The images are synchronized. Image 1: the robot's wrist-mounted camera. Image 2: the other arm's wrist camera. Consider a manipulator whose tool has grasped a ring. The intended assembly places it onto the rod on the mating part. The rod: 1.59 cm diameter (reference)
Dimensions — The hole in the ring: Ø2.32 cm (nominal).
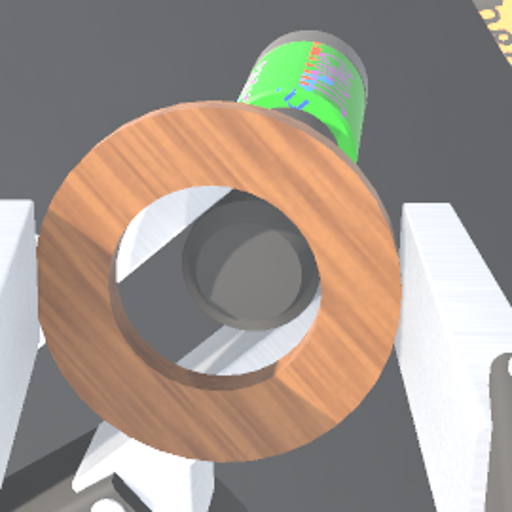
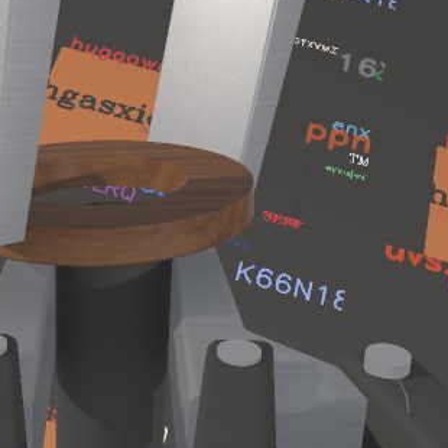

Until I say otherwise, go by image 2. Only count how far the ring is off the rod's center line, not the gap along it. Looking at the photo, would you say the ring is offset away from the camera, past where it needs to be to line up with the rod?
No

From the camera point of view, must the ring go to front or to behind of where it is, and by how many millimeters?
To behind, 2.3 mm

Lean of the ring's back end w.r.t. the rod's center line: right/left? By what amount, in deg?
Left, 2°

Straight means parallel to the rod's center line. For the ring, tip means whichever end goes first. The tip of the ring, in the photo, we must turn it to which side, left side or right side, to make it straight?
left

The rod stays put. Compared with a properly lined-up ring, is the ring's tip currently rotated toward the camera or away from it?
The tip is rotated 4° toward the camera.

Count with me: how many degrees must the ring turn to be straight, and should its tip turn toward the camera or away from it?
4 degrees, away from the camera.
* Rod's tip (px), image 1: (248, 273)
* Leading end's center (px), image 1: (218, 277)
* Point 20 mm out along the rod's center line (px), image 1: (223, 349)
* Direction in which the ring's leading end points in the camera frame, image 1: [0.16, -0.21, 0.96]
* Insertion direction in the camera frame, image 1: [0.18, -0.29, 0.94]
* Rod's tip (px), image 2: (115, 217)
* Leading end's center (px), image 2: (98, 211)
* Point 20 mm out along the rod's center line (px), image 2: (118, 71)
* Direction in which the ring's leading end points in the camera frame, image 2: [0.03, 0.96, 0.29]
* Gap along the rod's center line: 1.7 mm
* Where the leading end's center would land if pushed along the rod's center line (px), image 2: (98, 223)
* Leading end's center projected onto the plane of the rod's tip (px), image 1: (220, 271)
